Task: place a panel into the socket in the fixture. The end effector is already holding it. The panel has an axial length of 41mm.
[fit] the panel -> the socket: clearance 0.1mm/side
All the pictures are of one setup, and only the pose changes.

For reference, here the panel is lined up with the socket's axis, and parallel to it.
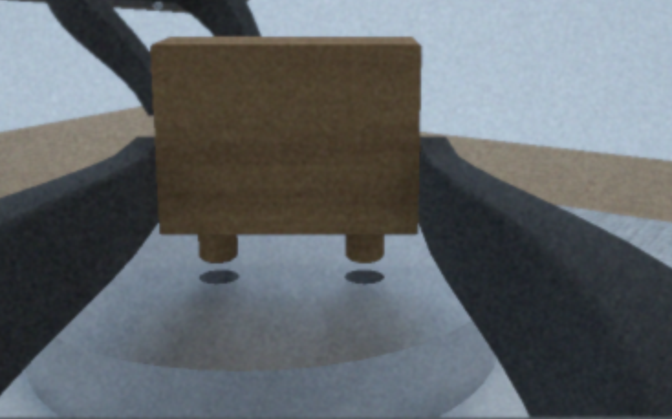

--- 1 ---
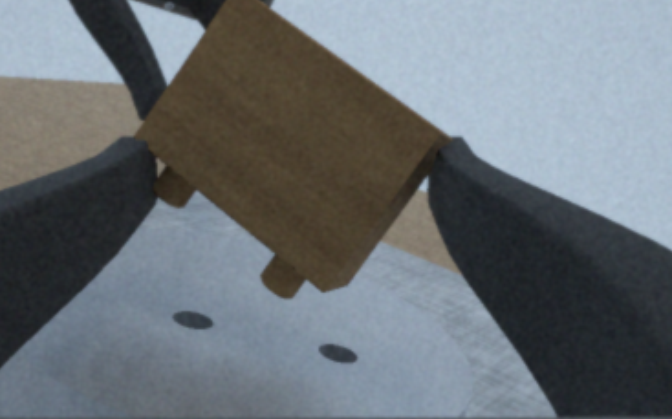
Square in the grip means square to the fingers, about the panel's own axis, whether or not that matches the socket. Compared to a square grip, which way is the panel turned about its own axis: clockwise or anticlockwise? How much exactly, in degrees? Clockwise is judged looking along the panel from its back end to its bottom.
19° clockwise
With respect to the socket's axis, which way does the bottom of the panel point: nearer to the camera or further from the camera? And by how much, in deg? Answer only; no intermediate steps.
2° nearer
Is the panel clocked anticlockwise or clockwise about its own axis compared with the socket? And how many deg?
21° clockwise
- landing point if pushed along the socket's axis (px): [203, 312]

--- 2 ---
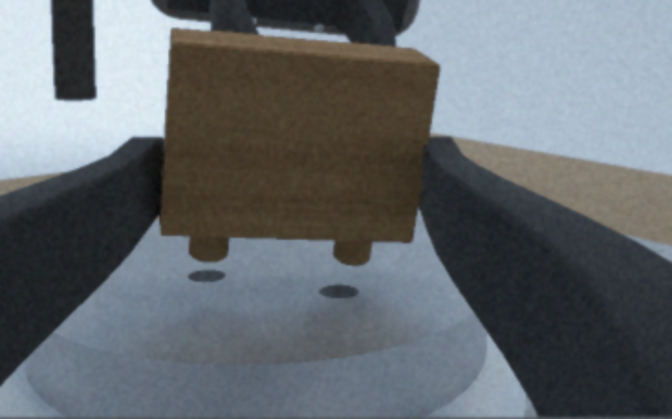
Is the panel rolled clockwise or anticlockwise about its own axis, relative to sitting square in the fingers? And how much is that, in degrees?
12° anticlockwise
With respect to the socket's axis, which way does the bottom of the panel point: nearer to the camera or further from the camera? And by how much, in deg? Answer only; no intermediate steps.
7° further
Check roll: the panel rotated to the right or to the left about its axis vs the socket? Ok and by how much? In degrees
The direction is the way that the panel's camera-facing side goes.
30° right
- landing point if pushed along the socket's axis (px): [281, 286]

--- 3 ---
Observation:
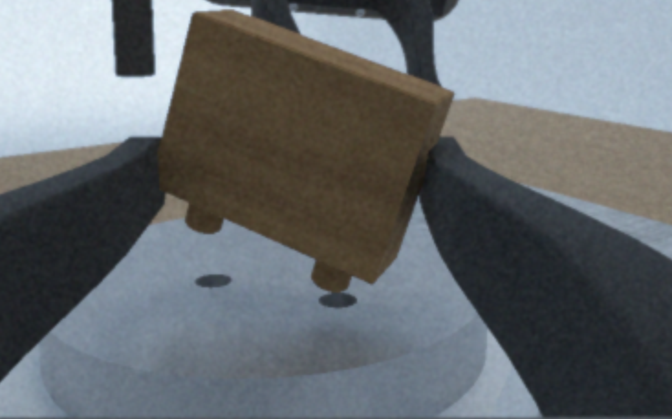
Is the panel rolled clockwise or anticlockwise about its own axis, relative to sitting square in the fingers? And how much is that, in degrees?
21° clockwise
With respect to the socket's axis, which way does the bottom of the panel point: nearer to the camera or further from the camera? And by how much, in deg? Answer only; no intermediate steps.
7° further
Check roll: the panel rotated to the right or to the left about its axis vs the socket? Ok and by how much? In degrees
2° right
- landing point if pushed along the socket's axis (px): [265, 301]

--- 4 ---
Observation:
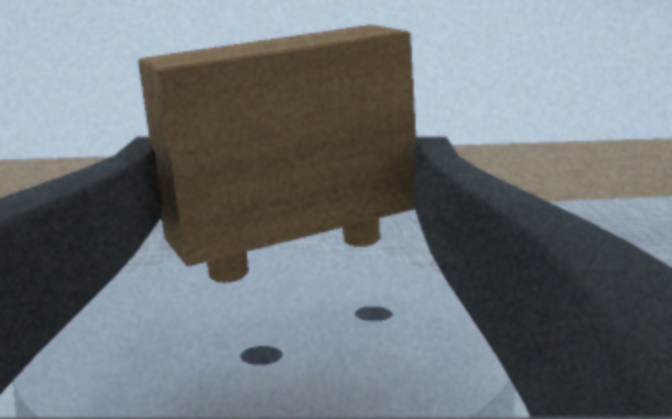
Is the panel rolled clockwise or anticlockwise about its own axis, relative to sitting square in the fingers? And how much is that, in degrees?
26° anticlockwise
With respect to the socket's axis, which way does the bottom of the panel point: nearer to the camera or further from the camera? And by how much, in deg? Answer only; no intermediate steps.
4° further
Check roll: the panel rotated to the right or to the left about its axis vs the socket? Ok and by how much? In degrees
16° left
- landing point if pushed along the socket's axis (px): [298, 322]

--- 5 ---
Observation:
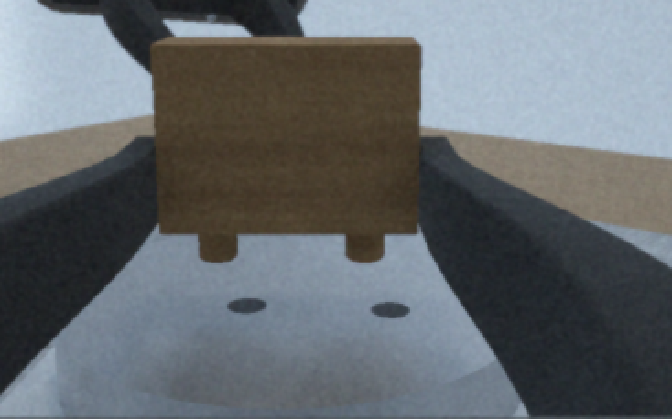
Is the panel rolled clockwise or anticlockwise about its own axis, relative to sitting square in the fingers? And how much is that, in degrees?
0°
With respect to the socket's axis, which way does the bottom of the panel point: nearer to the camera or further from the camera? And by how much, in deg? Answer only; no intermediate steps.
0°
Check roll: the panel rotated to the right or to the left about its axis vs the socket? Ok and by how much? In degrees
4° right
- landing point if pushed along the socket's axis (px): [292, 307]

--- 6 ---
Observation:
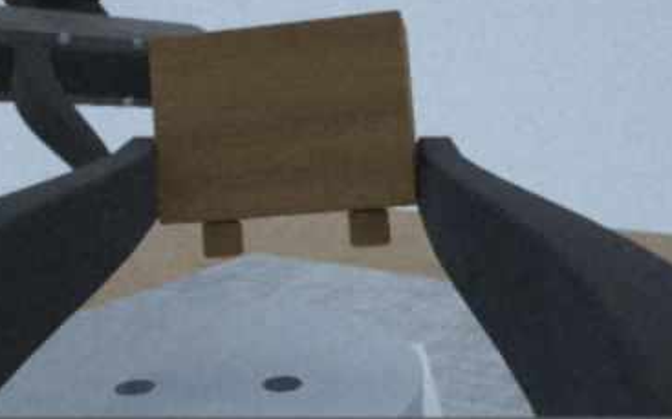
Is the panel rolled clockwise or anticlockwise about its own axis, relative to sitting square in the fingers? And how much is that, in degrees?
9° clockwise
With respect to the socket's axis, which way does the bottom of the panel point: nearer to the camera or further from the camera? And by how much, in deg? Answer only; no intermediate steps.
12° nearer
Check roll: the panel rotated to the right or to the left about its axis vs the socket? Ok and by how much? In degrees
9° left
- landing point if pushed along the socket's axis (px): [300, 382]

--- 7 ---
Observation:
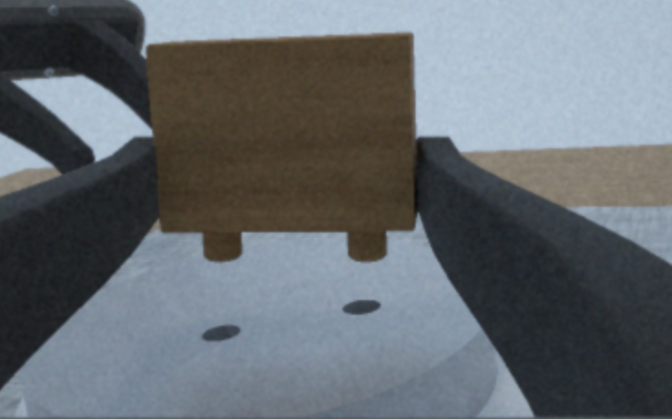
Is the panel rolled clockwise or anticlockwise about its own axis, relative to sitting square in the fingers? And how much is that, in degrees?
8° clockwise
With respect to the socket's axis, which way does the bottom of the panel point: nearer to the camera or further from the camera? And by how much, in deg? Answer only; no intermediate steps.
1° nearer
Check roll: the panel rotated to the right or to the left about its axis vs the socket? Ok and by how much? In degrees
18° left
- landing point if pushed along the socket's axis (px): [303, 322]
